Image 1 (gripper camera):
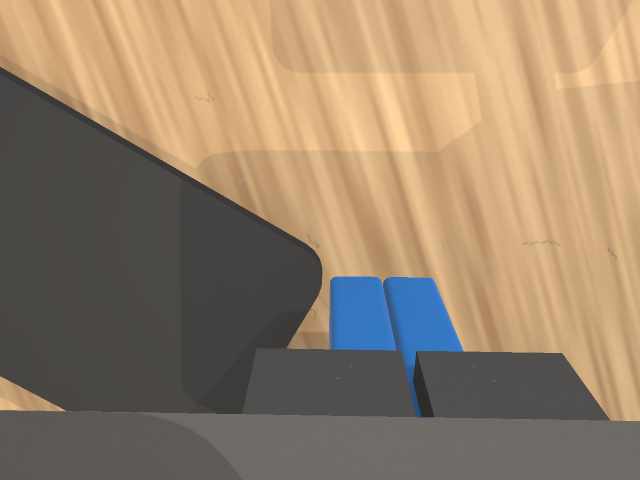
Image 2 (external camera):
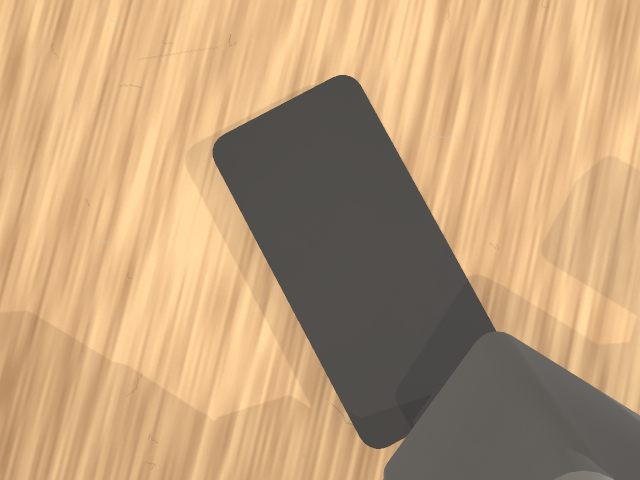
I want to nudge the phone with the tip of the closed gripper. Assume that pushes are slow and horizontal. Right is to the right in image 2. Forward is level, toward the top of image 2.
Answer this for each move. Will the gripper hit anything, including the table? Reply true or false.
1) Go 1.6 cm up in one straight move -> false
